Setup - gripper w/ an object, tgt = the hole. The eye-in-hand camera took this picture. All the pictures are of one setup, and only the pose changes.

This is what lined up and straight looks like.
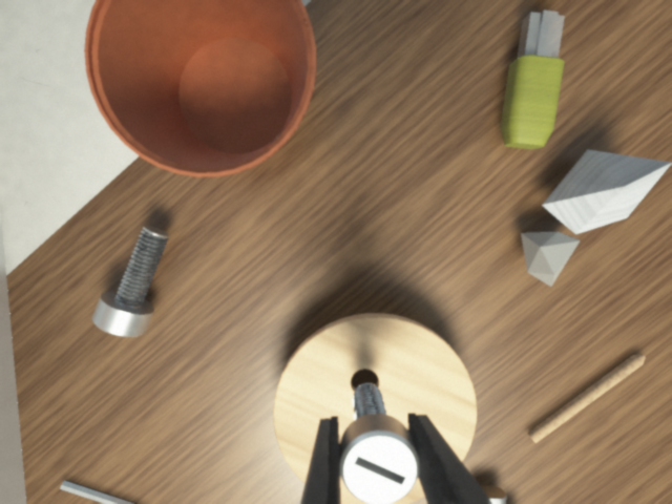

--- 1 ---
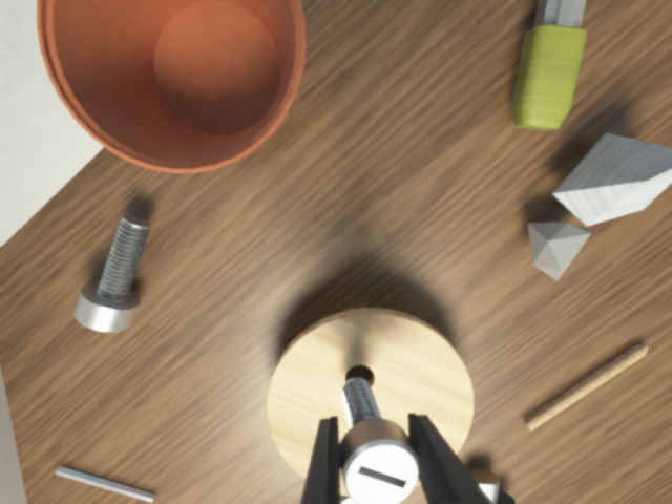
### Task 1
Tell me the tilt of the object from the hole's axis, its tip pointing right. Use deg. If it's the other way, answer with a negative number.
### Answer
-6
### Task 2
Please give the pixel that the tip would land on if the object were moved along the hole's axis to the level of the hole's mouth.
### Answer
(355, 379)
